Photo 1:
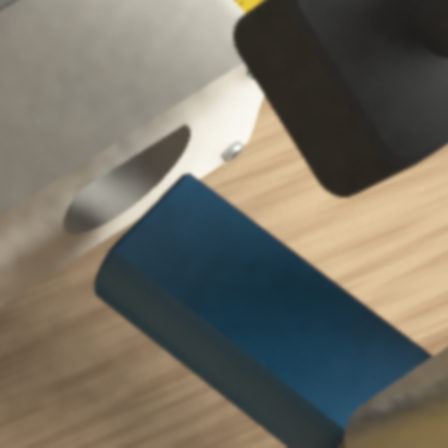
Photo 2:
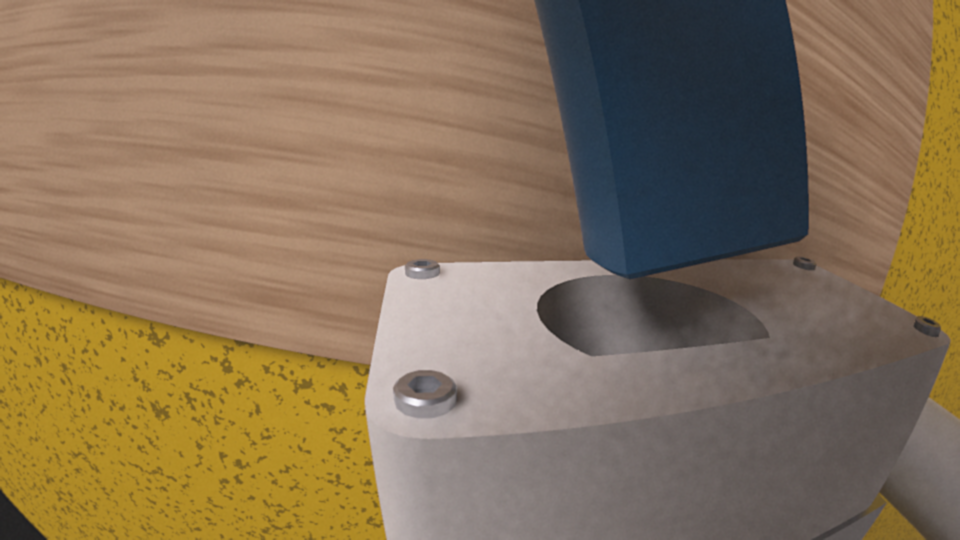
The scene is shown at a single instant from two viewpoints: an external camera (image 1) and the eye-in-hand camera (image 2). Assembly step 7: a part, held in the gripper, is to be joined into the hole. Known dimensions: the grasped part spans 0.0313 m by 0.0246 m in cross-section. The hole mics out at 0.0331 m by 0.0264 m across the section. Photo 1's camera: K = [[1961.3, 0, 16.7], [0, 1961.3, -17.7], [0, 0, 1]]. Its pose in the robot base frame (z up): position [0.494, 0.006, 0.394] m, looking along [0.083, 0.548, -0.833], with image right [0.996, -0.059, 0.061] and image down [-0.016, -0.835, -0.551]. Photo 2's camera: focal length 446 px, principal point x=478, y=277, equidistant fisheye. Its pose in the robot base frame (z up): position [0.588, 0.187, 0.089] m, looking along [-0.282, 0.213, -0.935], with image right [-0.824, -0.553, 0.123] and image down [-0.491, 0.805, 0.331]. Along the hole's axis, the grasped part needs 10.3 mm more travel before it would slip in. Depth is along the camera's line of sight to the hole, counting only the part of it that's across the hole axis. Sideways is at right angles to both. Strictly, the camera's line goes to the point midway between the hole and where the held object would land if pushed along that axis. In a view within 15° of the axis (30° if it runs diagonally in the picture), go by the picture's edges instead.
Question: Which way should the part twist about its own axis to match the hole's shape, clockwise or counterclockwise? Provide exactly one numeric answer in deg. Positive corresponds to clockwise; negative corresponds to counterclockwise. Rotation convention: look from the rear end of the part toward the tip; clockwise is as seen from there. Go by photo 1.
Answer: -9

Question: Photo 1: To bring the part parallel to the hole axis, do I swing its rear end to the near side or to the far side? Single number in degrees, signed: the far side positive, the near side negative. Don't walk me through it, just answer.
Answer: -6

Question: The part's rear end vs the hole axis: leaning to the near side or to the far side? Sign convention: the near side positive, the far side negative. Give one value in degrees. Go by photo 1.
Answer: -6
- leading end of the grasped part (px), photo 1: x=138, y=230
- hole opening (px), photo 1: x=127, y=179
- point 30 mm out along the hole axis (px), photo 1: x=220, y=290
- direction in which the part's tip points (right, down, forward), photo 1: [-0.76, -0.57, 0.31]
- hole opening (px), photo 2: x=655, y=314
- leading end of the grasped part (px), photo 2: x=696, y=240
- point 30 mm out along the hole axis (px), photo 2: x=680, y=88
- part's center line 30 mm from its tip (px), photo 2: x=663, y=14
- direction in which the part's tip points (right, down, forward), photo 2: [0.22, 0.91, 0.34]
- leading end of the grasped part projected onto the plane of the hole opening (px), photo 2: x=684, y=311
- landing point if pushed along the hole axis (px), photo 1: x=107, y=192

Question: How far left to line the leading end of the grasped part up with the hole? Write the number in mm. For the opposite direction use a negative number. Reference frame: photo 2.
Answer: 4.0

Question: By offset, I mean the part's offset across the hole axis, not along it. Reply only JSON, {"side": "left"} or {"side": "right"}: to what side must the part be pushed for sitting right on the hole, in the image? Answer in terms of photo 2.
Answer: {"side": "left"}
